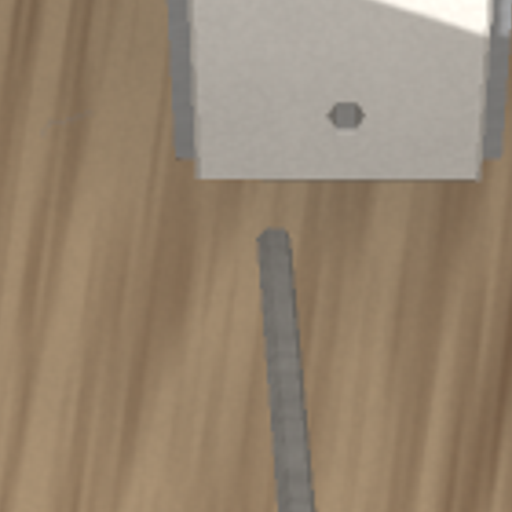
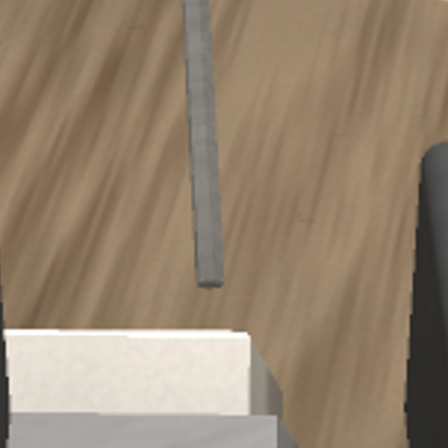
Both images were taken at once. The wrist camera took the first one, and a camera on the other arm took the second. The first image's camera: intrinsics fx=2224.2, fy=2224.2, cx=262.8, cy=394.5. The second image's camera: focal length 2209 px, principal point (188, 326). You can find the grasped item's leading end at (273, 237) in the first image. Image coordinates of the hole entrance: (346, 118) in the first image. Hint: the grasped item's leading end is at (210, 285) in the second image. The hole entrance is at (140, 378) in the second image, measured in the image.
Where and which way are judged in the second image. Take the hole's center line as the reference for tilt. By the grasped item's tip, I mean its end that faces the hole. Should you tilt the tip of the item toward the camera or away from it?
away
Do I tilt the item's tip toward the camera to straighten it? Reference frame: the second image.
No.
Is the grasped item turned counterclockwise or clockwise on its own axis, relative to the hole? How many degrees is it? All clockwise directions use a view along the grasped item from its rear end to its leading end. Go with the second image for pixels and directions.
Hard to tell from this view: somewhere between 28° clockwise and 3° counterclockwise. A closer look or another angle would help.
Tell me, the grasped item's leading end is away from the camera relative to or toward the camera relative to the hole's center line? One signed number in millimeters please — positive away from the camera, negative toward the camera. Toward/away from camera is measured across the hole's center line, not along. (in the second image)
5.2
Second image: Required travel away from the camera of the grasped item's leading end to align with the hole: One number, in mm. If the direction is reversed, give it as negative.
-5.2
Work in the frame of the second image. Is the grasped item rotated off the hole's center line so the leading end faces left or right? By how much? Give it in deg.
Right, 4°
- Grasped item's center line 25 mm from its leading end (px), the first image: (290, 442)
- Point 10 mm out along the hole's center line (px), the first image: (346, 181)
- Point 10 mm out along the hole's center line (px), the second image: (142, 285)
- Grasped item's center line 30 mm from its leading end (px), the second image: (197, 29)
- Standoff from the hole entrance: 10.9 mm
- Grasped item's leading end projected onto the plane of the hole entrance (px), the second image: (208, 385)
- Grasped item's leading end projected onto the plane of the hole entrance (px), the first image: (276, 167)
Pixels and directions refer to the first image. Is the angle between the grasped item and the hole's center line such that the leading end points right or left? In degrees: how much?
Left, 5°
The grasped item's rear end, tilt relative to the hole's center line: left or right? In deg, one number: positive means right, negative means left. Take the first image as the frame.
5
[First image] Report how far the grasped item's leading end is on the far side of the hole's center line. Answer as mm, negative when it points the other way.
6.1
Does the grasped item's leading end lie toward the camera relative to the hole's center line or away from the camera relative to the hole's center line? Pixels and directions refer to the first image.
Away
